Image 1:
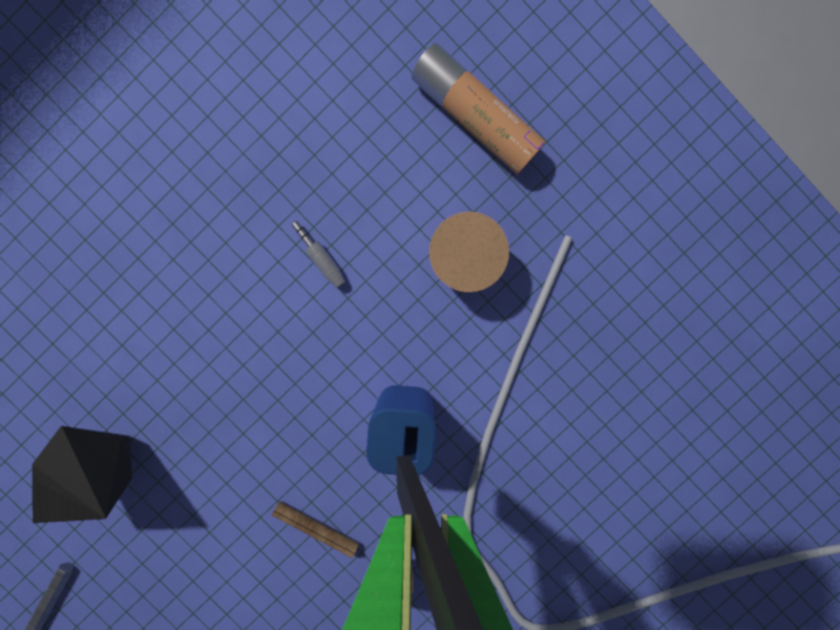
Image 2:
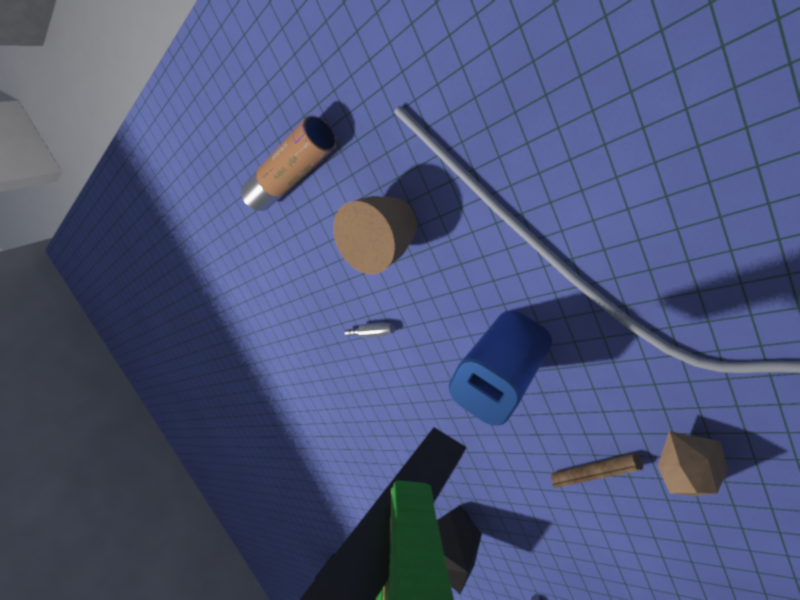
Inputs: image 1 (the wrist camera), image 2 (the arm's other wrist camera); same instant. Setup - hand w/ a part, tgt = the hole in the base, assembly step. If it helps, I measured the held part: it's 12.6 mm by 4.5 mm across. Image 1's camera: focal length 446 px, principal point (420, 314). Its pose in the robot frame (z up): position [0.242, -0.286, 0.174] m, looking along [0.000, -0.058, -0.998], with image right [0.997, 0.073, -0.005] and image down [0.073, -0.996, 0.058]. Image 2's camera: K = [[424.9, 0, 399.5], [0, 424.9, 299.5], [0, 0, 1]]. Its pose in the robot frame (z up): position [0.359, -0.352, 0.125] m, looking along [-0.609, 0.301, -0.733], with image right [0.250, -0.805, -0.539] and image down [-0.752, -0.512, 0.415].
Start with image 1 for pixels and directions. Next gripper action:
Swing the part's tail end 11.2° to the left, pivoting on its tip. Roll it 4.8° clockwise, as seen from its tail end. Shift the part 1.8 mm to the right. Then push it straight in.
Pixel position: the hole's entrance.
(410, 444)
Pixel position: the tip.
(403, 474)
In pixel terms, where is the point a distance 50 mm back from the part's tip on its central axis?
(438, 574)
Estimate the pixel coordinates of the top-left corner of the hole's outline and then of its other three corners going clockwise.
(405, 427), (418, 428), (416, 461), (403, 460)
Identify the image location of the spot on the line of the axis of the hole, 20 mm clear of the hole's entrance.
(409, 464)
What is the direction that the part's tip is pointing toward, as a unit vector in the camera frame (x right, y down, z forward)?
[-0.19, -0.08, 0.98]
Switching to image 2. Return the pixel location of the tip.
(447, 441)
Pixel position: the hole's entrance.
(485, 388)
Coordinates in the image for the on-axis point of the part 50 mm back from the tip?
(368, 557)
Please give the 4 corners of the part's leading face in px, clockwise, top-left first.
(433, 426), (466, 447), (462, 456), (429, 436)
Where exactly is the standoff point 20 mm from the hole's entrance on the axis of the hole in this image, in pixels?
(463, 420)
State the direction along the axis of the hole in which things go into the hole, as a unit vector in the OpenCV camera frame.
[0.54, -0.41, 0.73]
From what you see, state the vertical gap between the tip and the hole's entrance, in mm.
29.9 mm
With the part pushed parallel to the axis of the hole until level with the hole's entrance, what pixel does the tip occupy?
(483, 390)
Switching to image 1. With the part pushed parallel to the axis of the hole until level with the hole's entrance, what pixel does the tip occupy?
(406, 442)
